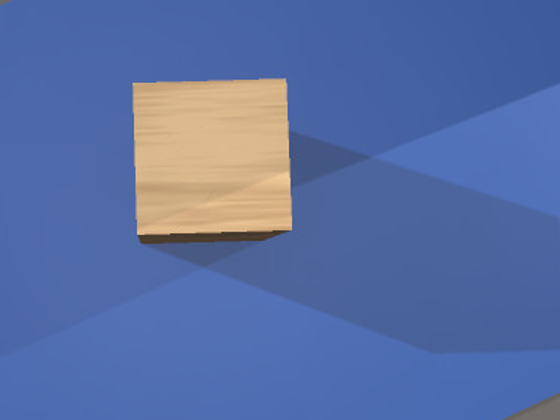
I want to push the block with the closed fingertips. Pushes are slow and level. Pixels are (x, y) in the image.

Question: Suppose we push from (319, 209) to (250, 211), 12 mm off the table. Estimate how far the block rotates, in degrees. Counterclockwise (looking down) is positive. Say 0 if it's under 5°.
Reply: -21
